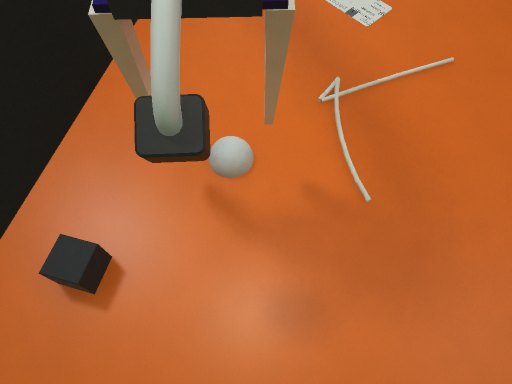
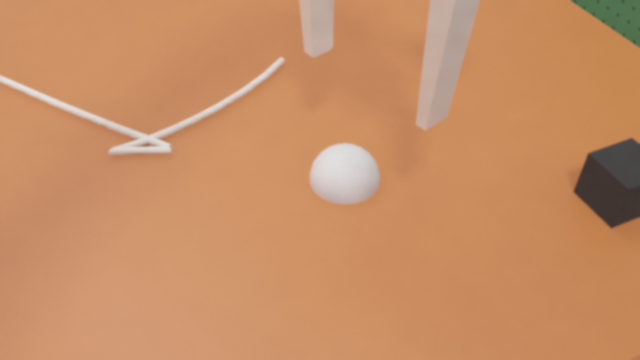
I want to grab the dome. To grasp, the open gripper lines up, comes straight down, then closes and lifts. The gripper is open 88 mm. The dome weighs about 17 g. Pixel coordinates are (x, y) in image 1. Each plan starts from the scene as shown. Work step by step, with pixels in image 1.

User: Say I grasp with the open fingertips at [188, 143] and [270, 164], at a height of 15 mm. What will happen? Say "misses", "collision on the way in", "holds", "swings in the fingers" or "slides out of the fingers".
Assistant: Way in: clear.
The fingers overlap it by 8 mm from their tips.
They meet a corner or a slope.
That's too steep for friction to hold.
Answer: slides out of the fingers

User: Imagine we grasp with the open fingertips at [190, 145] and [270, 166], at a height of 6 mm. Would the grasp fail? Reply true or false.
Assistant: Way in: clear.
The fingers overlap it by 18 mm from their tips.
Width at the pads: 44 mm
Once gripped, the pads press on it about 15° from head-on.
Weight: about 17 g
Center of mass: [230, 153], 1 mm horizontally from the middle of where it's gripped
The pads can hold that.
Answer: false
